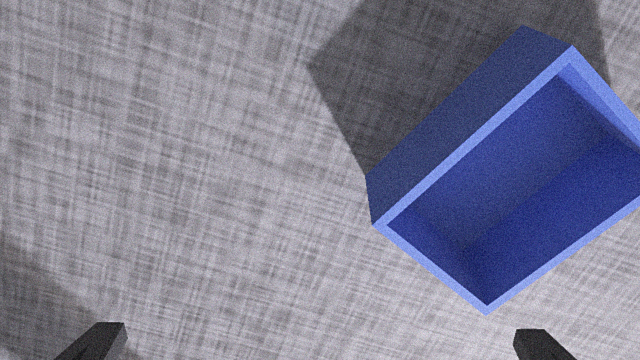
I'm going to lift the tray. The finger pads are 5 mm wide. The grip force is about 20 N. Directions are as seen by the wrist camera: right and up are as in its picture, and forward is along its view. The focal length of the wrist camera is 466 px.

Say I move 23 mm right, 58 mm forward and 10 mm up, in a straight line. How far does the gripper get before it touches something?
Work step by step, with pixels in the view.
Path of the gripper's tip: (318, 333) to (389, 245)
Height above the table: 126 mm to 70 mm
Nothing is in the way.
Answer: All the way

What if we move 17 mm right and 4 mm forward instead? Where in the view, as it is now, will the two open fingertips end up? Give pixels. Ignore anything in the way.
(212, 324) and (586, 330)

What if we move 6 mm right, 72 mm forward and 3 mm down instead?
(224, 274) and (447, 278)

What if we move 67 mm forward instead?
(204, 269) and (434, 272)
